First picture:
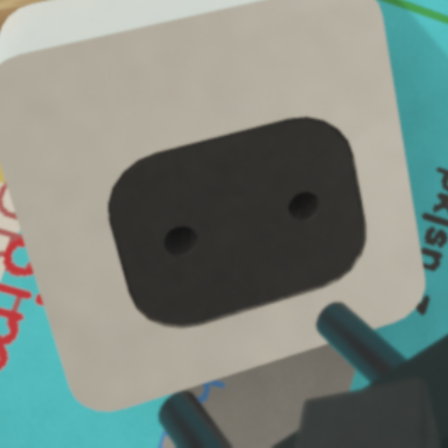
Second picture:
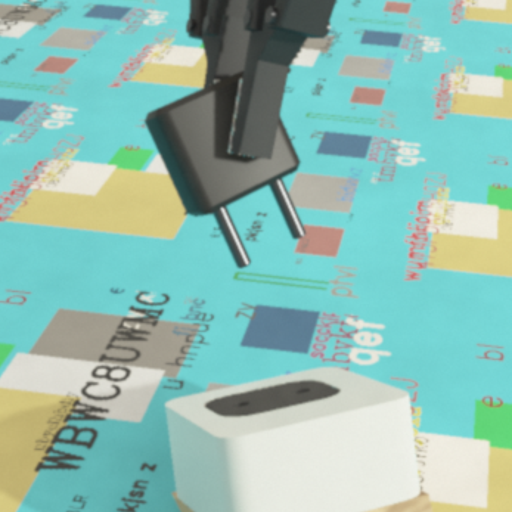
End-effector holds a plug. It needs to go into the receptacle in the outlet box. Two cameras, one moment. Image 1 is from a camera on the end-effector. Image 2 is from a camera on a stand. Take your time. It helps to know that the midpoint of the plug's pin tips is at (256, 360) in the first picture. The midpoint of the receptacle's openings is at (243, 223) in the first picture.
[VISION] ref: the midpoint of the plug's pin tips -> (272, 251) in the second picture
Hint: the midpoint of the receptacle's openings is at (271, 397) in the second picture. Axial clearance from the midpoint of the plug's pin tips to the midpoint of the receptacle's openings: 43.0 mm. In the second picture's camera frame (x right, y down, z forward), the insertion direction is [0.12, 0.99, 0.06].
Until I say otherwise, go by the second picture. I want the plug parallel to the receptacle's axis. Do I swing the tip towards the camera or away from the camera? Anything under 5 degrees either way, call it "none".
none
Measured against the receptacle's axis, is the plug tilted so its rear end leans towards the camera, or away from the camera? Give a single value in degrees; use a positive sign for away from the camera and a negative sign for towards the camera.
-3
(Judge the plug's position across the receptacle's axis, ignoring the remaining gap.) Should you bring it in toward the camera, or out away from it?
Out away from it
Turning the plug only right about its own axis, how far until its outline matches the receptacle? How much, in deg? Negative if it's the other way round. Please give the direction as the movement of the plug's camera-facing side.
-3
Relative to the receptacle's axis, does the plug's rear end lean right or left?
Left
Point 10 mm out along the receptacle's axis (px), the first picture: (253, 254)
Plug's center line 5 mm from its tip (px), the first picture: (278, 384)
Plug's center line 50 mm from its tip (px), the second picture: (200, 91)
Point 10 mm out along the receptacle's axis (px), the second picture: (267, 363)
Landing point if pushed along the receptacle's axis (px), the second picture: (290, 398)
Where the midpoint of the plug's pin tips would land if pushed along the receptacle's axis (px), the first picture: (211, 194)
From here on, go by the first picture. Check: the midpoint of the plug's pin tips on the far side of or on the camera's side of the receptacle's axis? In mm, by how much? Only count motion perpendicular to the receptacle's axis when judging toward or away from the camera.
Camera's side, 6.3 mm
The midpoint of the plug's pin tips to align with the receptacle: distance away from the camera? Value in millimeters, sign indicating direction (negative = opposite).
6.3
